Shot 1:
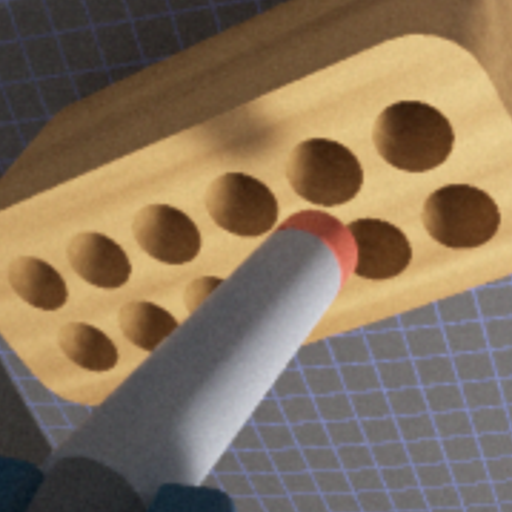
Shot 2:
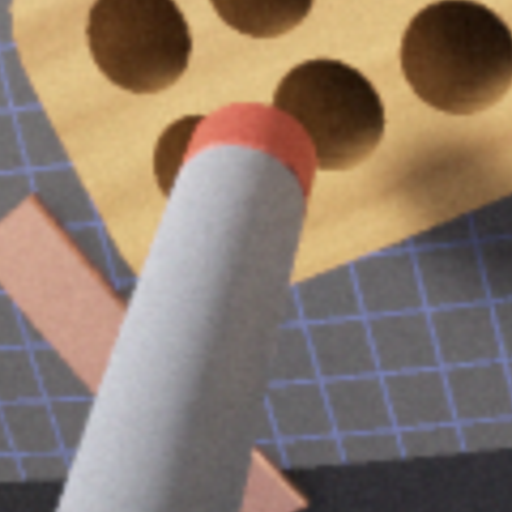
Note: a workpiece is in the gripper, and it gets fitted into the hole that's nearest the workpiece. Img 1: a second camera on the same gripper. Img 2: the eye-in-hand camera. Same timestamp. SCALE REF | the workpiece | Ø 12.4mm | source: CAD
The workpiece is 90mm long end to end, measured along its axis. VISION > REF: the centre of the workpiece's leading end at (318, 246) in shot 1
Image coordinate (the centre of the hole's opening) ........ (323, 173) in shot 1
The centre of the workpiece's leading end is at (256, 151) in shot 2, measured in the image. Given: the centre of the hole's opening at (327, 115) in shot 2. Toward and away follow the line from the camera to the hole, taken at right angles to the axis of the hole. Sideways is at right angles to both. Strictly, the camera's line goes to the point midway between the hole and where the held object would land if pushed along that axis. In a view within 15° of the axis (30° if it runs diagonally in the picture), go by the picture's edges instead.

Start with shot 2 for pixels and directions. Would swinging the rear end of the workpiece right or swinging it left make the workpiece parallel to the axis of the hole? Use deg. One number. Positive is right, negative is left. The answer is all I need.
-7

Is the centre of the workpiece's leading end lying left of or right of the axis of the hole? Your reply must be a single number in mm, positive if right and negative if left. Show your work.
Leading end at (256, 151), hole at (327, 115)
Gap along the axis ≈ 18.0 mm
Pushed straight in, it lands at (305, 101)
Its miss has a component of 21.2 px left
Scale that way ≈ 8.8 px/mm
Offset = 21.2 / 8.8 = 2.4 mm
Answer: -2.4

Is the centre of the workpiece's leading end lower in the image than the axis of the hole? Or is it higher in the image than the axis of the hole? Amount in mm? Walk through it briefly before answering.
Leading end at (256, 151), hole at (327, 115)
Gap along the axis ≈ 18.0 mm
Pushed straight in, it lands at (305, 101)
Its miss has a component of 13.1 px up in the image
Scale that way ≈ 8.85 px/mm
Offset = 13.1 / 8.85 = 1.5 mm
Answer: higher, 1.5 mm

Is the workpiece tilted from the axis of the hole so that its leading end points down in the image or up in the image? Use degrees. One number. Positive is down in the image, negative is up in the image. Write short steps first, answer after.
Leading end at (256, 151)
30 mm back along its center line: (197, 344)
If it were straight, that would be at (143, 266)
The difference has a component of 80.4 px down in the image
At about 11.53 px/mm, that's 80.4 / 11.53 = 7.0 mm
Its rear end leans asin(7.0 / 30) = 13° that way, so its leading end points up in the image
Answer: -13
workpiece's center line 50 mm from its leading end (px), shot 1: (166, 424)
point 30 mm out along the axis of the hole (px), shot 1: (283, 288)
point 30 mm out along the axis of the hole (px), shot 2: (242, 209)
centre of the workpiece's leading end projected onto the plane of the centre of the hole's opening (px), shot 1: (339, 181)

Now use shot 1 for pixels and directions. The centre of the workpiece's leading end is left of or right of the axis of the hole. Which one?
right

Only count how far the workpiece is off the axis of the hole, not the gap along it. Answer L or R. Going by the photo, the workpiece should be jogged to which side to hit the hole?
L
